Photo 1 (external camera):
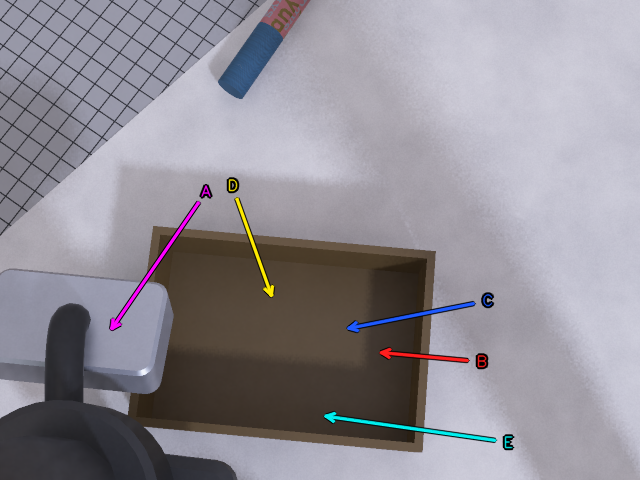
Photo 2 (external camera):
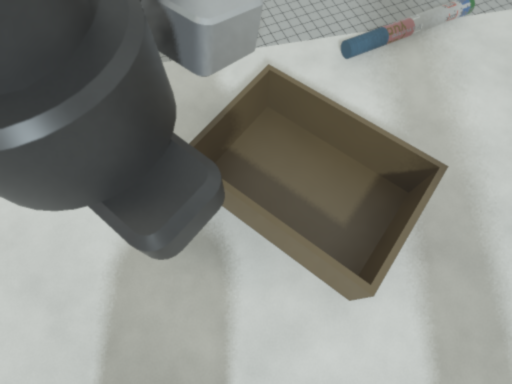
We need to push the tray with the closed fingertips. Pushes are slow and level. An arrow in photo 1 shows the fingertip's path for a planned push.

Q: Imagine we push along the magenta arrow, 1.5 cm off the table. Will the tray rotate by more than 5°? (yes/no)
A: yes
